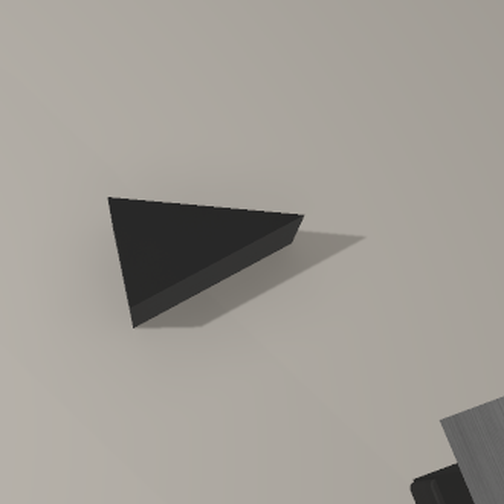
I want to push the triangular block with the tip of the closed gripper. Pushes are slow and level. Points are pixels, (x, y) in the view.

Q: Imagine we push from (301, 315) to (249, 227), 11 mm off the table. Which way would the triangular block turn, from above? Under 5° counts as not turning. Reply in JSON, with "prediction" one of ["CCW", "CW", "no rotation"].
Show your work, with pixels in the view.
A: In the view, it goes mostly up.
The center of mass is at (180, 253). Projected to the push's height, it's at (179, 258).
The push's line passes right of the center of mass.
Pushing up, right of the center of mass, turns it counterclockwise.
Answer: {"prediction": "CCW"}
